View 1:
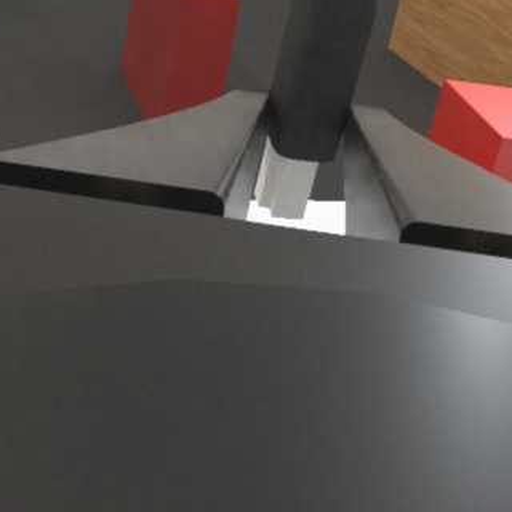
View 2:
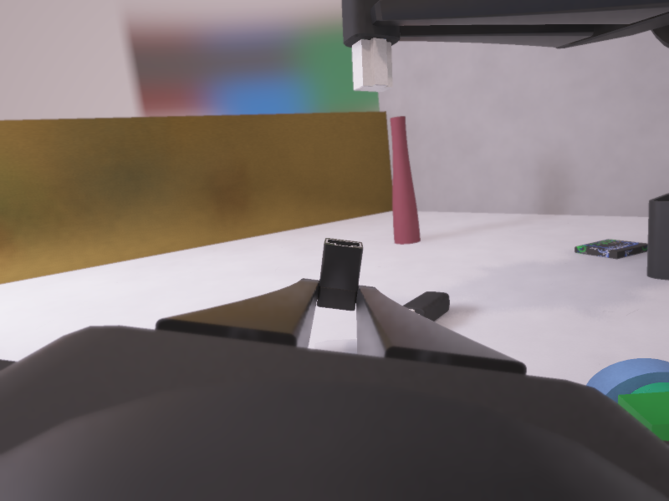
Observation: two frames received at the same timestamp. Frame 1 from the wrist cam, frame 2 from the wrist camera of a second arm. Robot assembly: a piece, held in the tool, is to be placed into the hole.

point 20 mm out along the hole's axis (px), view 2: (350, 189)
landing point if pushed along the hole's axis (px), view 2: (352, 245)

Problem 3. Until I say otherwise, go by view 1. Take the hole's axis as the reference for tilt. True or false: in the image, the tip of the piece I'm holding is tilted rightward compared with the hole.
False

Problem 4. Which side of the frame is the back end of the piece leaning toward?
Right

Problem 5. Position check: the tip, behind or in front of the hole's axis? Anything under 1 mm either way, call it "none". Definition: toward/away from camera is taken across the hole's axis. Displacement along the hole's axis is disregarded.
in front

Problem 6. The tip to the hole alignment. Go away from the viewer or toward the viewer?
away
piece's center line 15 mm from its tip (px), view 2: (371, 43)

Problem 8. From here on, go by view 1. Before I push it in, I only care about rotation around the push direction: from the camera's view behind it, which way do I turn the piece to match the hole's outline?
Clockwise

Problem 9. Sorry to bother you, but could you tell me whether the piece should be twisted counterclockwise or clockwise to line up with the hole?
Clockwise
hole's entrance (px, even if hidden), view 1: (265, 373)
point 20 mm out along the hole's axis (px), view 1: (276, 314)
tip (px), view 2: (373, 89)
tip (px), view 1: (281, 203)

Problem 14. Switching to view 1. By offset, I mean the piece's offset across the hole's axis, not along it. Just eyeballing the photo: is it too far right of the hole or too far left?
It's too far left.

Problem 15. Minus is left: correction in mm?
3.0 mm

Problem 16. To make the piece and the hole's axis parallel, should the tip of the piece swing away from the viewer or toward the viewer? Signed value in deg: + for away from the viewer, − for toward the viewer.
9

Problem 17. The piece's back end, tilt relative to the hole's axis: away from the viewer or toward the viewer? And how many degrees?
9° away
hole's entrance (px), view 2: (343, 242)
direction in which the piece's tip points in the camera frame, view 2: [0.05, 0.99, 0.15]
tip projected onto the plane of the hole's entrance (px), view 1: (251, 380)

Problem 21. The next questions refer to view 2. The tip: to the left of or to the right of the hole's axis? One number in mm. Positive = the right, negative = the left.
3.5

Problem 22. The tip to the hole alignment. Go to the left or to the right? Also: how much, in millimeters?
3.5 mm left
